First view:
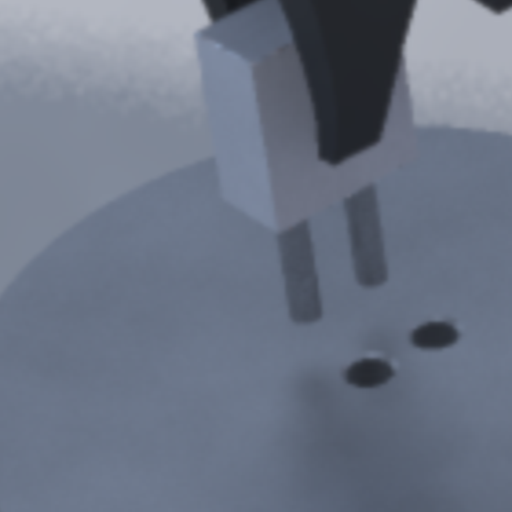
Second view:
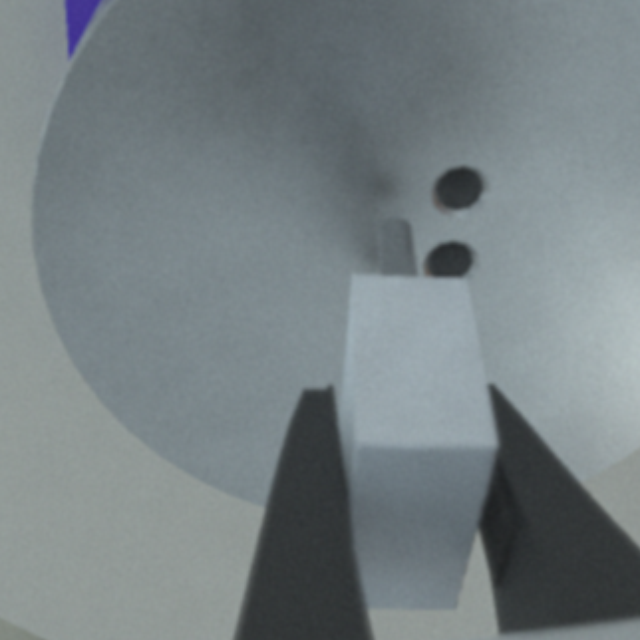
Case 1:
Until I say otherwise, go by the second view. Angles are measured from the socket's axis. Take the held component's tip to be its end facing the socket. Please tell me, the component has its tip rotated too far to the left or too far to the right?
Too far to the right.

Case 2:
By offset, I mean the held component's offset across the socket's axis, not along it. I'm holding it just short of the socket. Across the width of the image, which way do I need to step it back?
To the right.
